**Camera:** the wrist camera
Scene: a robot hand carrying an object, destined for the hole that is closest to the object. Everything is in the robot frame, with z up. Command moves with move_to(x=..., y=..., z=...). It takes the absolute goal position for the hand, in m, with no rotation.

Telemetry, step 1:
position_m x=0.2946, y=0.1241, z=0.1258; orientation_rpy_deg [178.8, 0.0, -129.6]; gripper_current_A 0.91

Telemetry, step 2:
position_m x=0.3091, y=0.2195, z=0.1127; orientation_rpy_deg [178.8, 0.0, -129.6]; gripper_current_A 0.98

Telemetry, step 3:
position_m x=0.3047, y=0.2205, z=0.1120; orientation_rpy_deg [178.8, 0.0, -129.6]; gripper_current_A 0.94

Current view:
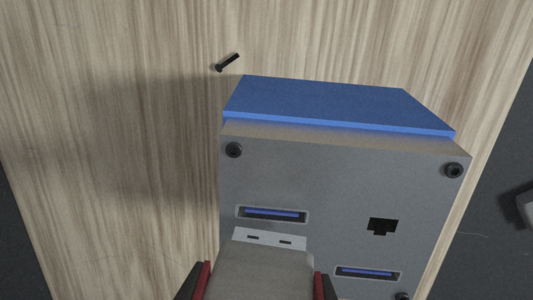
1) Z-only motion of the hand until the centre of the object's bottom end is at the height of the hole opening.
move_to(x=0.3047, y=0.2205, z=0.1028)

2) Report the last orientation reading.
[178.8, 0.0, -129.6]
